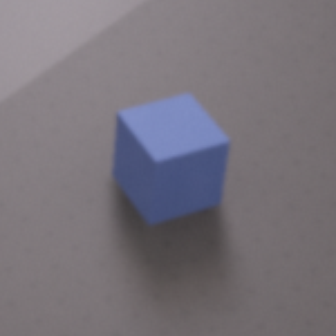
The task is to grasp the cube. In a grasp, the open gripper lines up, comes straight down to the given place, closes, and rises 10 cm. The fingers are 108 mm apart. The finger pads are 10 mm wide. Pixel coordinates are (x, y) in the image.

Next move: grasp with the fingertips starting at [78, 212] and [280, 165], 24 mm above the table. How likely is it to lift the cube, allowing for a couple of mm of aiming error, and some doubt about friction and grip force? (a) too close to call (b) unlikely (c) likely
b
